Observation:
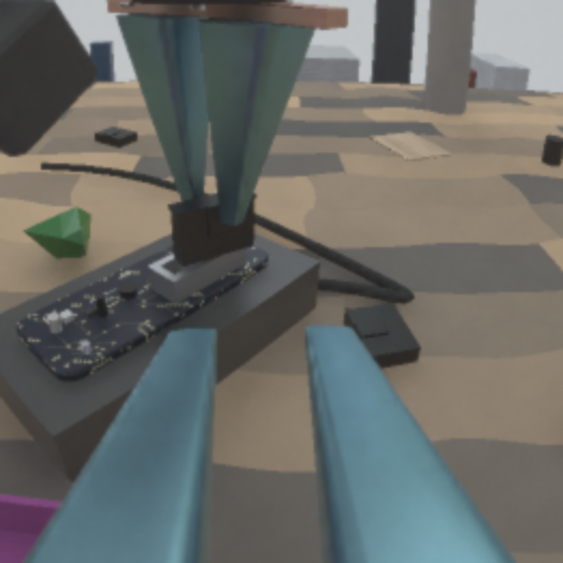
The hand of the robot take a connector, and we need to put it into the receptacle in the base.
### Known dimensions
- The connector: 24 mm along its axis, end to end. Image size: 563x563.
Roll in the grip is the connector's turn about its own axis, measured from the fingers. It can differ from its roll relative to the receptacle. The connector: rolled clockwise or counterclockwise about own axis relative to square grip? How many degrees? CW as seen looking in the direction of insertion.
Clockwise, 20 deg
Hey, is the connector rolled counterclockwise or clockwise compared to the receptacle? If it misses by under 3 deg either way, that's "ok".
Clockwise
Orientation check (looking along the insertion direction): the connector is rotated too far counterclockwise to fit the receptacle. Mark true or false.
False
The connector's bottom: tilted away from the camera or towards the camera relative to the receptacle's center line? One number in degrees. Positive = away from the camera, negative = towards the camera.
0
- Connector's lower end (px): (214, 251)
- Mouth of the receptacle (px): (198, 254)
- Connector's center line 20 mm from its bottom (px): (213, 208)
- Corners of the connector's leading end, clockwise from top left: (173, 257), (243, 237), (254, 246), (182, 267)
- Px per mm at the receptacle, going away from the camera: 1.3
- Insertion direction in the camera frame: [-0.01, 0.92, 0.38]
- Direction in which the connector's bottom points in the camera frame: [-0.01, 0.92, 0.38]
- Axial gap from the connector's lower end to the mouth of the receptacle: 0.7 mm
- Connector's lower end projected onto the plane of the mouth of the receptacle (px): (214, 253)
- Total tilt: 0 deg
